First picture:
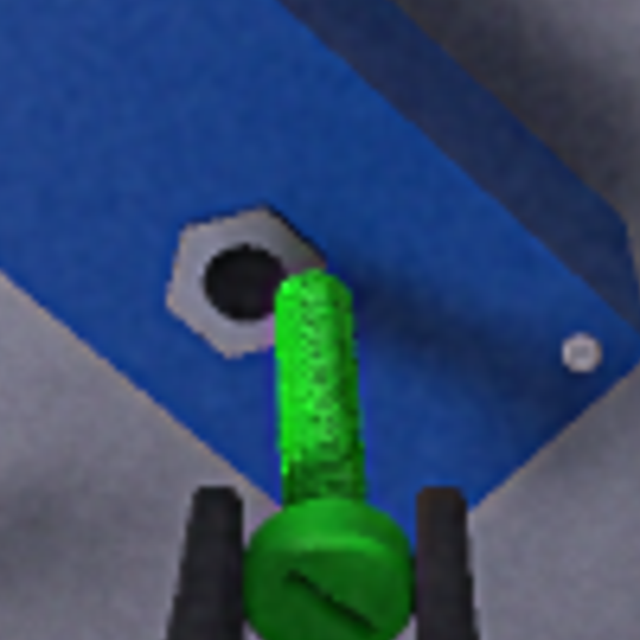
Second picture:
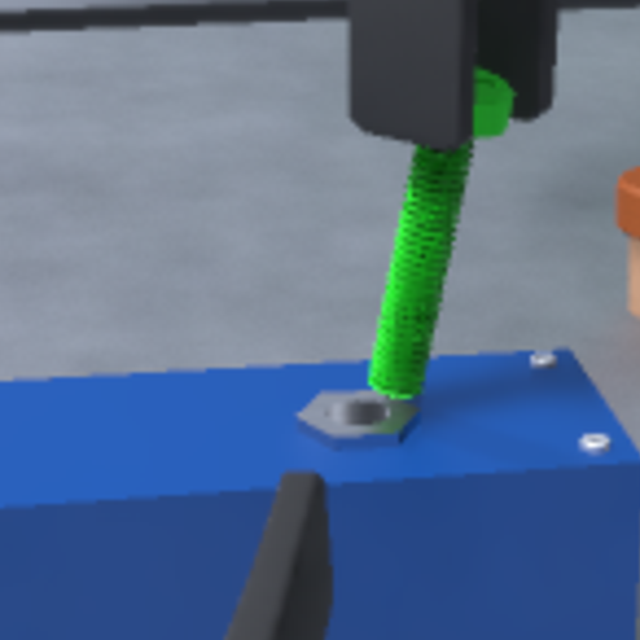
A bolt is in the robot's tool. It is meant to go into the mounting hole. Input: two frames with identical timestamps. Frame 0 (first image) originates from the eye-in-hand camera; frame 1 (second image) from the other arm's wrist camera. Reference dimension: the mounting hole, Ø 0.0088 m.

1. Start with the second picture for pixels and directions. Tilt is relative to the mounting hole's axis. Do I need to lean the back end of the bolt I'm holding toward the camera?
No.
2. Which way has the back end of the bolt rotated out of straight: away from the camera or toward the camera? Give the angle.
Toward the camera, 3°
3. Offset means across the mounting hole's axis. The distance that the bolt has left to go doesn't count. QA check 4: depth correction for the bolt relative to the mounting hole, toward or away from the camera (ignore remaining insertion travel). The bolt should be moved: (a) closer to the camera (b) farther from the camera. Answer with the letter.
a
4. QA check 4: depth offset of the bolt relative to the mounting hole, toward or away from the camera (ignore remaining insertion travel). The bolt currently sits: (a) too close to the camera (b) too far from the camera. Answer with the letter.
b
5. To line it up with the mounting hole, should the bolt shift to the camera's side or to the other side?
the camera's side
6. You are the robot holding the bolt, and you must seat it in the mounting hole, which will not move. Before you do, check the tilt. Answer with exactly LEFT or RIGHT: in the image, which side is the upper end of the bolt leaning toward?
RIGHT
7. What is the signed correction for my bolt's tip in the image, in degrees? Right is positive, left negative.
10°
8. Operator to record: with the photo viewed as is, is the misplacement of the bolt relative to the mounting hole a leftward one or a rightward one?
Rightward
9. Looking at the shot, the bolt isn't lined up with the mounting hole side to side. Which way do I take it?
Left
